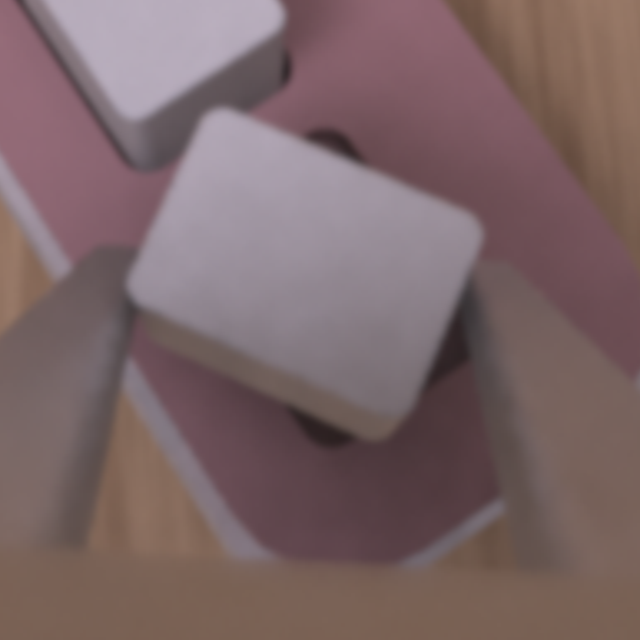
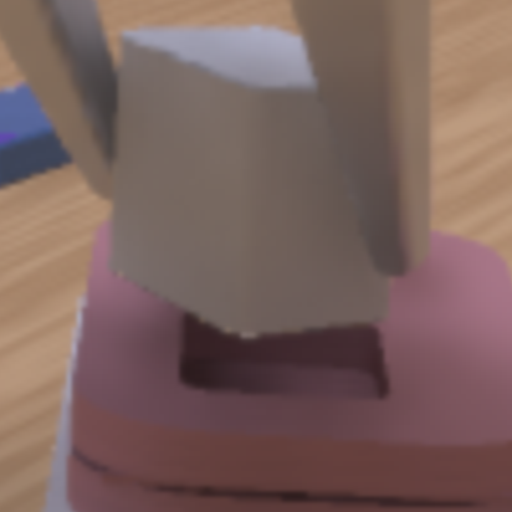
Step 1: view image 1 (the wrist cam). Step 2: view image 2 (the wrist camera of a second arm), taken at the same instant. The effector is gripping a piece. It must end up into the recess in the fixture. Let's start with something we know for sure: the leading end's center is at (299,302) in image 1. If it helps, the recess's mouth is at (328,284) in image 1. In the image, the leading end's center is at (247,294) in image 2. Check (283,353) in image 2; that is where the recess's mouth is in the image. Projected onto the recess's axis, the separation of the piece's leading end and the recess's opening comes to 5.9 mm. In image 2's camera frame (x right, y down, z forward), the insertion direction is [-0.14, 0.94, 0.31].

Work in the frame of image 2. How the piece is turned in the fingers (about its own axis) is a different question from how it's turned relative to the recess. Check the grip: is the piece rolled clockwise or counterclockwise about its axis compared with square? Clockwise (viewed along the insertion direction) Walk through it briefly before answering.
Across its leading end, its midline runs from (166,302) to (323,287)
Square in the fingers, that would run from (191,311) to (299,278)
So it's rolled about 22° clockwise
Answer: Clockwise

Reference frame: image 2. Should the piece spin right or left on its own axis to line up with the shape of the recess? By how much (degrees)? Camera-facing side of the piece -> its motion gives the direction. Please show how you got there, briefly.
Across its leading end, its midline runs from (166,302) to (323,287)
Matched to the recess, that would run from (153,288) to (339,301)
So it's rolled about 32° right
Answer: Left, 32°

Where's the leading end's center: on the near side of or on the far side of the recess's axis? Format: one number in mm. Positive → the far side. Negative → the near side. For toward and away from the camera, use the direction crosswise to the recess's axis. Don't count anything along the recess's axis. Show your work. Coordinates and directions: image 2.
Leading end at (247,294), recess at (283,353)
Gap along the axis ≈ 5.9 mm
Pushed straight in, it lands at (243,352)
Its miss has a component of 2.1 px to the near side
Scale that way ≈ 3.03 px/mm
Offset = 2.1 / 3.03 = 0.7 mm
Answer: -0.7
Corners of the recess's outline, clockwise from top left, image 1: (166,226), (333,115), (494,343), (322,461)
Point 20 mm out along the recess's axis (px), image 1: (336,246)
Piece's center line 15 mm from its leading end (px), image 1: (302,275)
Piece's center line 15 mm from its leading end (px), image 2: (257,144)
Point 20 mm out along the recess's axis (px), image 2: (298,155)
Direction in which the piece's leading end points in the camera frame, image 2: [-0.14, 0.94, 0.31]
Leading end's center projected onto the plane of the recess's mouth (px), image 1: (297,311)
